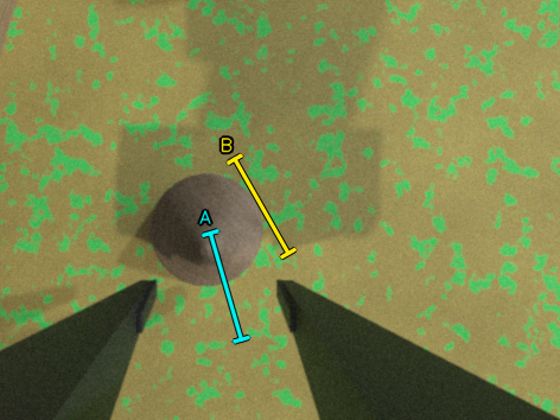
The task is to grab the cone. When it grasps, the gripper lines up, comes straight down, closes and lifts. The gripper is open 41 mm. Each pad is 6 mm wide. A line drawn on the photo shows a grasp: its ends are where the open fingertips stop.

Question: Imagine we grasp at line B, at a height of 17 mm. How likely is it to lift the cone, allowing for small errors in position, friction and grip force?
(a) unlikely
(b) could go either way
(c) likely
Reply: a
